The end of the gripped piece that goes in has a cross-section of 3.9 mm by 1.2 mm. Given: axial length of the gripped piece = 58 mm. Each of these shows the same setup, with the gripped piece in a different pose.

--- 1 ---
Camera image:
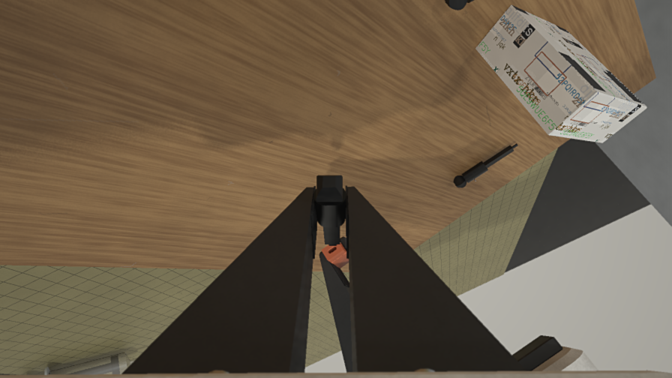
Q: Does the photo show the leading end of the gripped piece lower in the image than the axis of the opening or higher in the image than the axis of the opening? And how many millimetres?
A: Lower, 0.4 mm
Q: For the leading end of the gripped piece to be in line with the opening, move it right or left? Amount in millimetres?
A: Left, 3.5 mm
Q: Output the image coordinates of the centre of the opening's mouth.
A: (332, 249)
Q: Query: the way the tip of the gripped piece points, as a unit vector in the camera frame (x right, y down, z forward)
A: [0.01, 0.47, 0.88]

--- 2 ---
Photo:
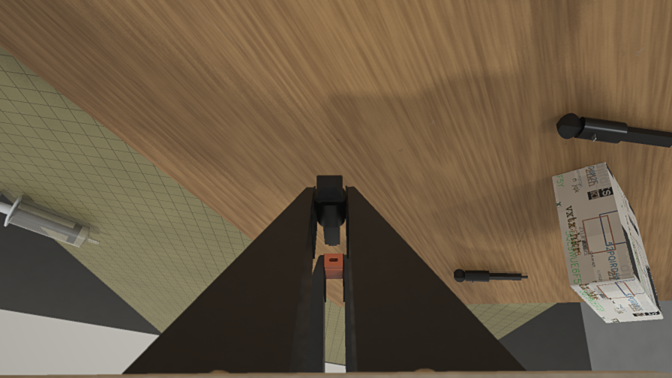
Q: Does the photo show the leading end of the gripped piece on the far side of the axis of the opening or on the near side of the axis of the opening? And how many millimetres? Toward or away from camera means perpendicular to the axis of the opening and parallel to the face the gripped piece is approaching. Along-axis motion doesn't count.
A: 0.0 mm
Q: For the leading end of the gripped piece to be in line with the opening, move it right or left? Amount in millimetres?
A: 0.0 mm
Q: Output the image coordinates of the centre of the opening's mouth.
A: (333, 259)
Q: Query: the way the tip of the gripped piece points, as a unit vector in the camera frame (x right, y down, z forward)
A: [0.01, 0.47, 0.88]

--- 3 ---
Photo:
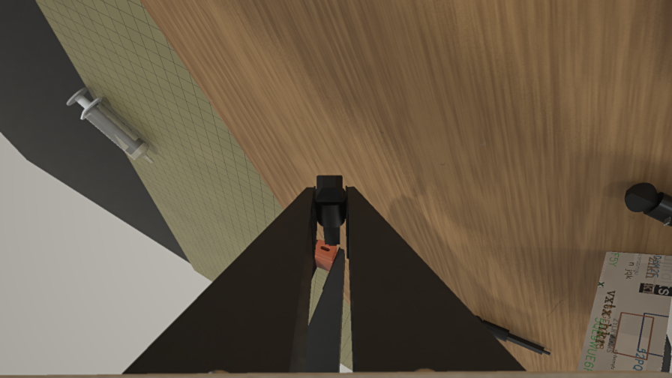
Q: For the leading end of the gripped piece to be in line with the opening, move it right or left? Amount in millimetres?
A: Left, 3.5 mm
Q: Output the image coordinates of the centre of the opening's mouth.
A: (325, 248)
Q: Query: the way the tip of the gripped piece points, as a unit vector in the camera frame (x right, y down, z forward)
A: [0.01, 0.47, 0.88]

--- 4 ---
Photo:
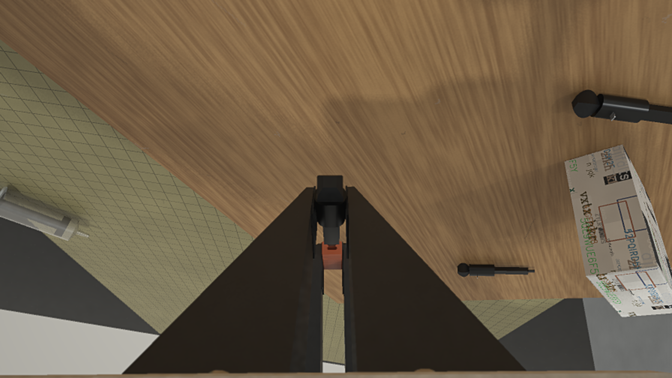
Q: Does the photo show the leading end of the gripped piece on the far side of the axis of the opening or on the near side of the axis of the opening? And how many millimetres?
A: Near side, 0.1 mm
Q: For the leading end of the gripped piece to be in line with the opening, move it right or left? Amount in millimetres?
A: 0.0 mm
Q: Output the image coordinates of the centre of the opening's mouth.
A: (332, 247)
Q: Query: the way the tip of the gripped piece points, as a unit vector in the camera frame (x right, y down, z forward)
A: [0.00, 0.47, 0.88]

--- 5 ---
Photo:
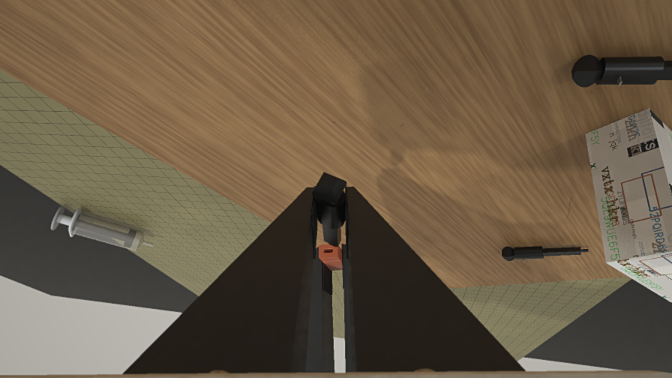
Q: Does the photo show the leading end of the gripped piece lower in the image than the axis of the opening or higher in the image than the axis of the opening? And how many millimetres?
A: Higher, 0.7 mm
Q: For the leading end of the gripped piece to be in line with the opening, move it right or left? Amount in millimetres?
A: Left, 3.4 mm
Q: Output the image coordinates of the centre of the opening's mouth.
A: (328, 250)
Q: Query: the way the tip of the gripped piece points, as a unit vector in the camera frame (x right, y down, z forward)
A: [0.01, 0.47, 0.88]

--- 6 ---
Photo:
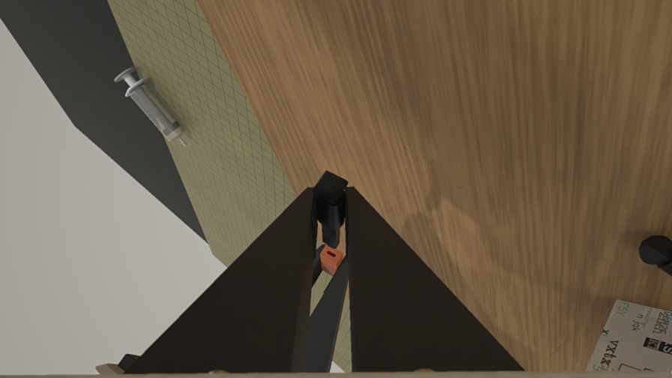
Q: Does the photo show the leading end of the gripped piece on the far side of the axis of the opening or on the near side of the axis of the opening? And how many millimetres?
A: Near side, 0.2 mm
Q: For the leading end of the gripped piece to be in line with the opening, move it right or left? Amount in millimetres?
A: Right, 0.1 mm
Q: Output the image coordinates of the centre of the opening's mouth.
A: (331, 253)
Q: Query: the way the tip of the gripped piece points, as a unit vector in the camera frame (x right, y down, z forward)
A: [-0.01, 0.49, 0.87]

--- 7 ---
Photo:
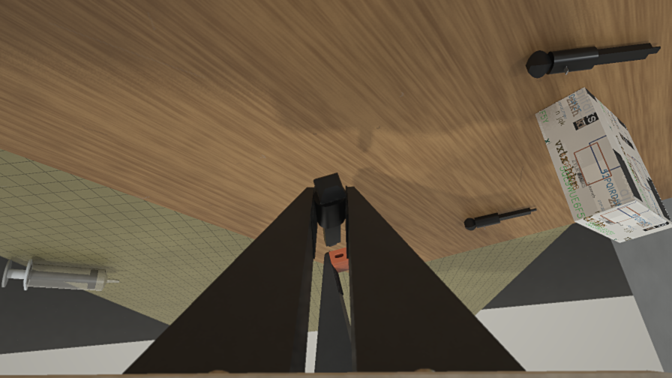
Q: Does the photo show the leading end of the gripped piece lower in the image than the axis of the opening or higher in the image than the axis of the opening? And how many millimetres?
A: 0.0 mm
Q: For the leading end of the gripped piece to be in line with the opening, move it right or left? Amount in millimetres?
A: Right, 0.1 mm
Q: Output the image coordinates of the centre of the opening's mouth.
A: (339, 255)
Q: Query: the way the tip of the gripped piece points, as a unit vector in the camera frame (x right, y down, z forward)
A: [0.01, 0.47, 0.88]

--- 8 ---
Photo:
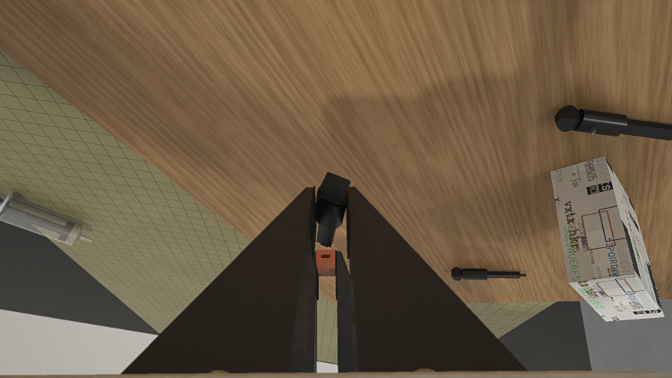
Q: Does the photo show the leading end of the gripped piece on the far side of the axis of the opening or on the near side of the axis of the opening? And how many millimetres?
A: 0.0 mm
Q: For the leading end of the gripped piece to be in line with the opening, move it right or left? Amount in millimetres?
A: 0.0 mm
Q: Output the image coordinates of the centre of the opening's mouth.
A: (325, 255)
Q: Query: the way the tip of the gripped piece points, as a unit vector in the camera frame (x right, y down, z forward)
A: [-0.08, 0.47, 0.88]
